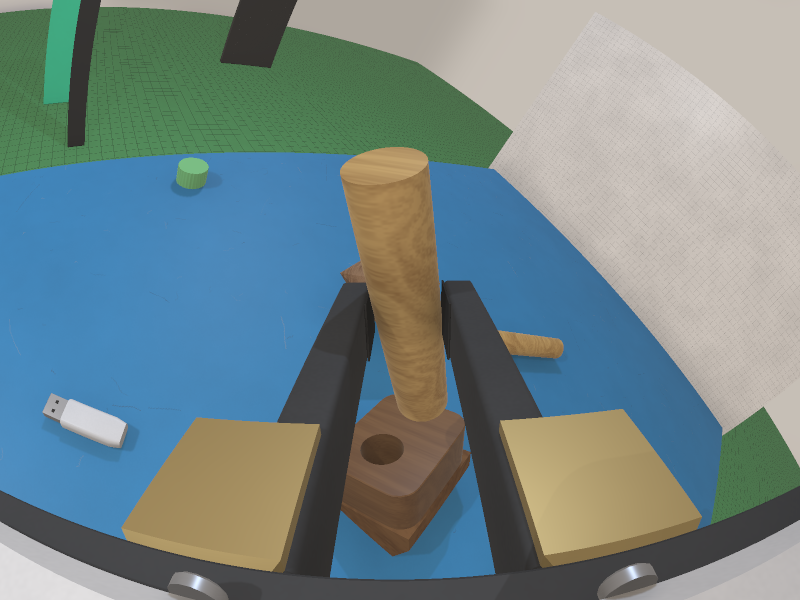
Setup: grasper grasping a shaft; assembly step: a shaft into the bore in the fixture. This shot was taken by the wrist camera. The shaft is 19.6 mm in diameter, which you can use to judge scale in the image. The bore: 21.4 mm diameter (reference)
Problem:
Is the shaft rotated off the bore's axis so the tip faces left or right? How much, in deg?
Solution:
right, 6 degrees
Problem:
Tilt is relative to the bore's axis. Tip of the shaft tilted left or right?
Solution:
Right
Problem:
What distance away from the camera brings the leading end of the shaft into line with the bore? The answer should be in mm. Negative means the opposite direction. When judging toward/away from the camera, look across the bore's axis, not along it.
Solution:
+17.5
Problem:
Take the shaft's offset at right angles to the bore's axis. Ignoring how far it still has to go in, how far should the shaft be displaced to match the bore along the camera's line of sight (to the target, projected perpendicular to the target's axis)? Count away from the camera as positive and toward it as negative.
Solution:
+17.5 mm
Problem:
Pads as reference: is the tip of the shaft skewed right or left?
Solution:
right
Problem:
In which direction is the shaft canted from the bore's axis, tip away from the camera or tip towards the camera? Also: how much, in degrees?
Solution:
away, 19 degrees
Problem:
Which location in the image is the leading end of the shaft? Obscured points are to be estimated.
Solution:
(422, 399)
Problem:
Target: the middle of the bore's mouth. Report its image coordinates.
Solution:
(382, 448)
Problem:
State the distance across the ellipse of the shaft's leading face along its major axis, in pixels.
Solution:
51 px
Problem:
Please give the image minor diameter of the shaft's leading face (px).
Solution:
43 px
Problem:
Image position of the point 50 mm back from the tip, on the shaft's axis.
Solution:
(407, 308)
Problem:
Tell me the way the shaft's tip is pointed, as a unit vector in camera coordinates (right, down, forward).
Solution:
[0.12, 0.70, 0.70]
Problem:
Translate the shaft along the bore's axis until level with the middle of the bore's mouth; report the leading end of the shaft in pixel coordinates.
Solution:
(421, 474)
